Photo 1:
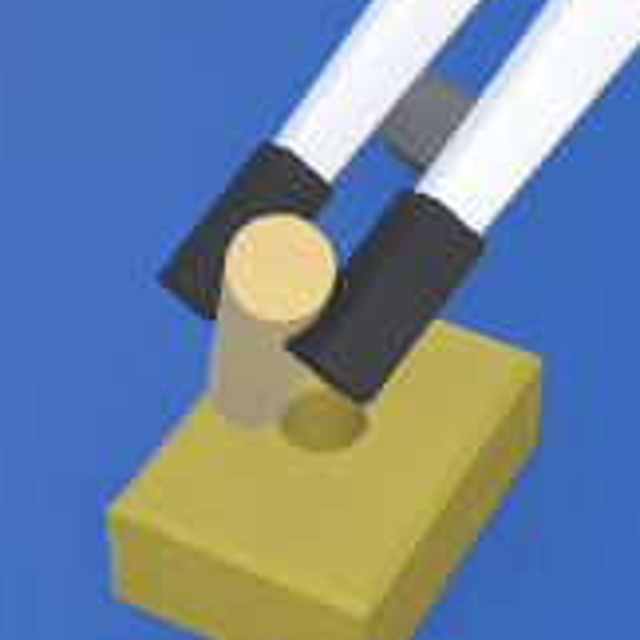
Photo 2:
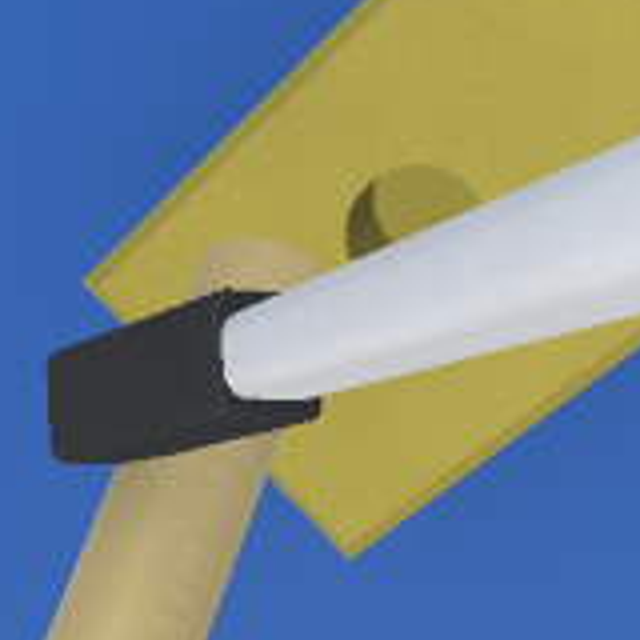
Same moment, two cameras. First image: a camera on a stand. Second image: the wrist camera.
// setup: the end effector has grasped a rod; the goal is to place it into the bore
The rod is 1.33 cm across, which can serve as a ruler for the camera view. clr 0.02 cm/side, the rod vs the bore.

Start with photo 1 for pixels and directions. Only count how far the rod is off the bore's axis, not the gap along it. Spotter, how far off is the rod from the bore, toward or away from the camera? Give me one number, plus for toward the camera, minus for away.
+4.9 mm
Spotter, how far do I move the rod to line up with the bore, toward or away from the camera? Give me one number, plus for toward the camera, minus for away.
-4.9 mm
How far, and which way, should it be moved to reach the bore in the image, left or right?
10.9 mm right
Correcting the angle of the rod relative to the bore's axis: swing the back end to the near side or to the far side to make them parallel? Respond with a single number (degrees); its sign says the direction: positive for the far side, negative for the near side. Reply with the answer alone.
34
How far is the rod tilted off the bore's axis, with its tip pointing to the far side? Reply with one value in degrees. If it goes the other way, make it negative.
34
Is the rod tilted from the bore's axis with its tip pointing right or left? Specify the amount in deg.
4° left
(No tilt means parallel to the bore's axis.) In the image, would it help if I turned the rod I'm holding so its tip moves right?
Yes
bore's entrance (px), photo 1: (323, 420)
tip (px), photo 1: (251, 382)
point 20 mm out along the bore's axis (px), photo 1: (323, 325)
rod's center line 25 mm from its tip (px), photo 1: (260, 347)
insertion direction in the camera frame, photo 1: [0.01, 0.80, 0.60]
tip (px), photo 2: (264, 282)
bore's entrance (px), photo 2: (414, 232)
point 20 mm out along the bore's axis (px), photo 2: (375, 289)
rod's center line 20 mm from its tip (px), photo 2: (200, 447)
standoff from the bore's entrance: 13.0 mm
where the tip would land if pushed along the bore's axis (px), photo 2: (295, 247)
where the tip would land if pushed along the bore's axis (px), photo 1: (252, 444)
